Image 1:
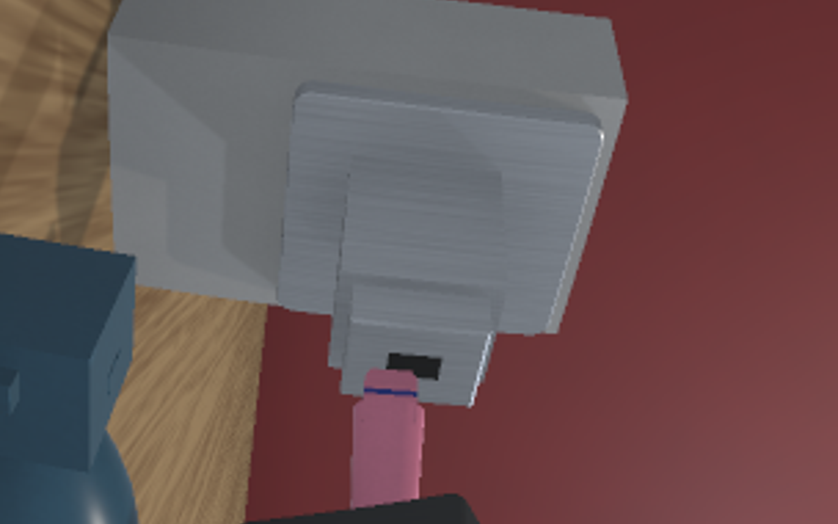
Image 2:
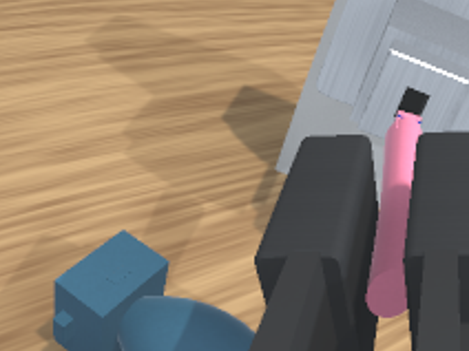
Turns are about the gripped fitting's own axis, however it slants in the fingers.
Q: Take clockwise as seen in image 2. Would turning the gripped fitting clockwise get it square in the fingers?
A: no
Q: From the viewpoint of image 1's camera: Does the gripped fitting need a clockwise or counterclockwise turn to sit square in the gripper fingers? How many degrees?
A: 23 degrees counterclockwise
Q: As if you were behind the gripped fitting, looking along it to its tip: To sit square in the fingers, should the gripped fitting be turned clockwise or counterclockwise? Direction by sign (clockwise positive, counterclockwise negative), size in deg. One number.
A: -23
